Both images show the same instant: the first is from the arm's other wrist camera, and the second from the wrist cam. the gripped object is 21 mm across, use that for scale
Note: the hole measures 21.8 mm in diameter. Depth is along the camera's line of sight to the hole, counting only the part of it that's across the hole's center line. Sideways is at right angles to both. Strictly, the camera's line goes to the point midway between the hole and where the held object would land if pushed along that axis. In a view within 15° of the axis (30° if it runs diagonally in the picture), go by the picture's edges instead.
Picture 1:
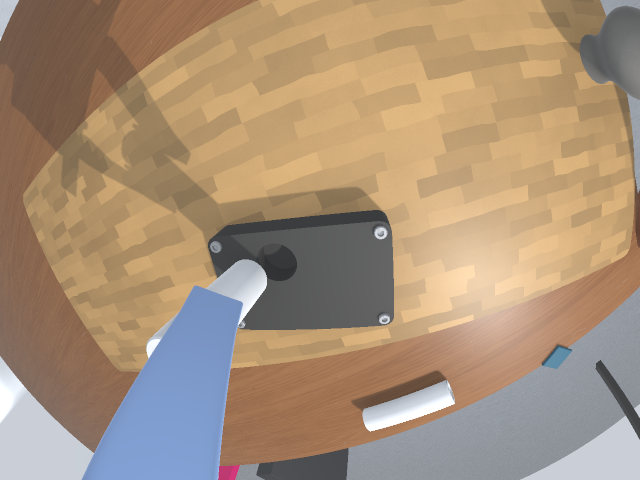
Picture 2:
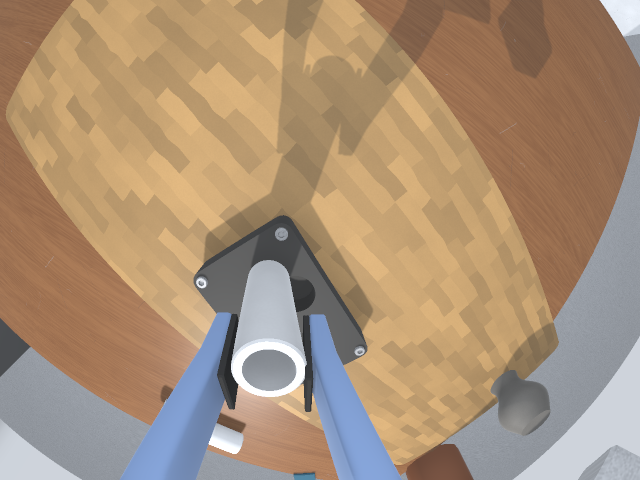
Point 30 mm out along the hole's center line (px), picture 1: [259, 294]
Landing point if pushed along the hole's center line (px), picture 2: [269, 276]
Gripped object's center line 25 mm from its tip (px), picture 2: [268, 300]
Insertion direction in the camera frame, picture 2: [-0.08, -0.29, 0.95]
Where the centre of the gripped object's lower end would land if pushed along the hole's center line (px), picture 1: [251, 274]
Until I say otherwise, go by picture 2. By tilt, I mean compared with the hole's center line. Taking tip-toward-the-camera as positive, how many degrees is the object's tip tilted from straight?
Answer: -5 degrees
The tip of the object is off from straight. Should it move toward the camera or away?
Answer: toward
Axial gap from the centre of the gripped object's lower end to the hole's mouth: 4.4 mm
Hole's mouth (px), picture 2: [294, 294]
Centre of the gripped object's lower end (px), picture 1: [248, 278]
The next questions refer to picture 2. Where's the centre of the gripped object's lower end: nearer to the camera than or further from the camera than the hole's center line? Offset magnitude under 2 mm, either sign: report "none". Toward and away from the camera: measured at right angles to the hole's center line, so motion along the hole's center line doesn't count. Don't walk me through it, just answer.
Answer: Nearer
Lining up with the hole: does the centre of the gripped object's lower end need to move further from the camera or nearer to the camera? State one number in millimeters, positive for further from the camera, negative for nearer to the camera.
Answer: 8.9
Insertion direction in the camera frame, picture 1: [0.11, -0.38, 0.92]
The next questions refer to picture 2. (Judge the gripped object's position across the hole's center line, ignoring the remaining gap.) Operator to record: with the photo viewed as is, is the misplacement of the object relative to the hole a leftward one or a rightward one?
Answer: Leftward
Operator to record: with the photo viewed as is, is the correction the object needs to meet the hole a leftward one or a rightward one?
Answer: Rightward
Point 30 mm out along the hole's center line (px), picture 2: [295, 326]
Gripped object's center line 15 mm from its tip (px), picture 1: [237, 290]
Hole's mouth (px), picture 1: [276, 262]
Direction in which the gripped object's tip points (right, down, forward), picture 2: [-0.16, -0.21, 0.96]
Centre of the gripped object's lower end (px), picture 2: [268, 280]
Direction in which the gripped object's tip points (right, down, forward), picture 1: [0.15, -0.28, 0.95]
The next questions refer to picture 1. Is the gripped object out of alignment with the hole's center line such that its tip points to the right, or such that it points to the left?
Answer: Right
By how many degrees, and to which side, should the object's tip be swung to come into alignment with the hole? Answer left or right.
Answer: 5 degrees, left
